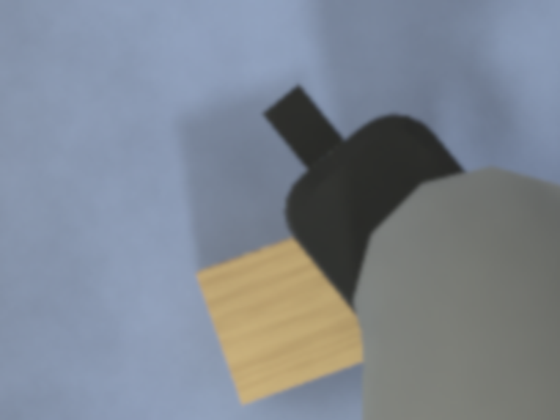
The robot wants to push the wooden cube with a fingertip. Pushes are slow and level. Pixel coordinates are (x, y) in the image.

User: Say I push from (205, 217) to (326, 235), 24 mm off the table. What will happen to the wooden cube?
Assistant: It slides, and turns clockwise by about 20° (seen from above).
